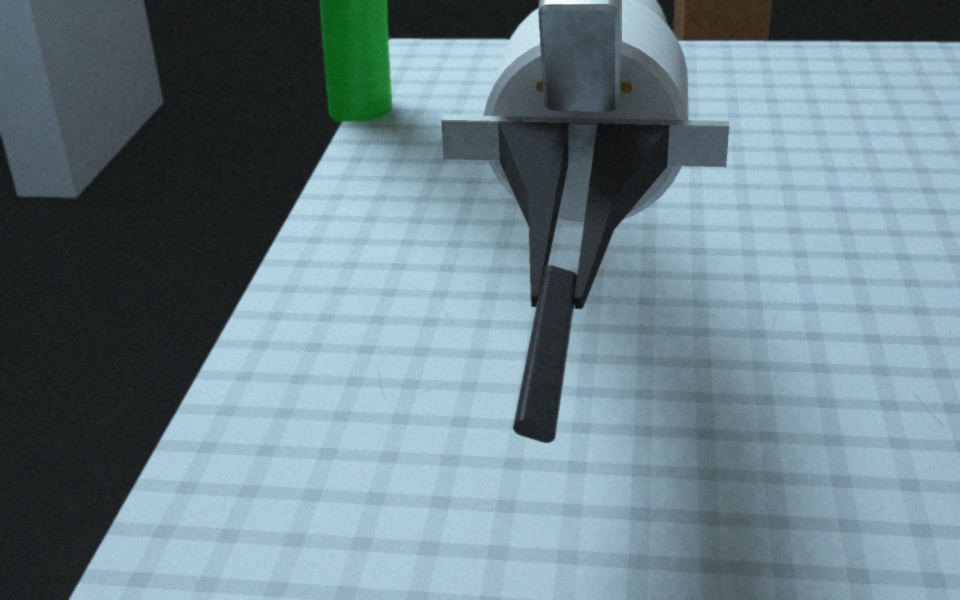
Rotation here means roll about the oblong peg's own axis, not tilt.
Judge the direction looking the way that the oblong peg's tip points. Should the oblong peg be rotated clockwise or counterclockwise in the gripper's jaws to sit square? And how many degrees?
Clockwise, 18 degrees

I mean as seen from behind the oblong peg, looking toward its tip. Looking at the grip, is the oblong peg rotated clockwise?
No

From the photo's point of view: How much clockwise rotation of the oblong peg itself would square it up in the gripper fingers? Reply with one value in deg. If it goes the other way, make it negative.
-18

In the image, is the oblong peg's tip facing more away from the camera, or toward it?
Toward
